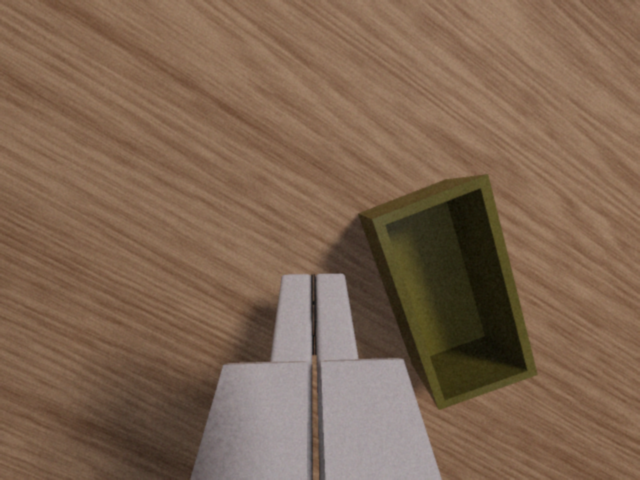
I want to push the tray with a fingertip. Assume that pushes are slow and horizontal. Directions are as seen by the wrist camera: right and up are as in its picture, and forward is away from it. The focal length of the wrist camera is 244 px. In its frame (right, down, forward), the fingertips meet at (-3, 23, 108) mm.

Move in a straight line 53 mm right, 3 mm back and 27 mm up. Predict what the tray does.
It slides, and turns clockwise by about 35° (seen from above).

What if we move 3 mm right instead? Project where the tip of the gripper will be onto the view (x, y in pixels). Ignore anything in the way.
(321, 293)

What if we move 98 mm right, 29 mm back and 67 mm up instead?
(613, 103)

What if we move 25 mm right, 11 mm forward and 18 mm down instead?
(365, 324)

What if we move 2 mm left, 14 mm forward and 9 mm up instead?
(309, 268)
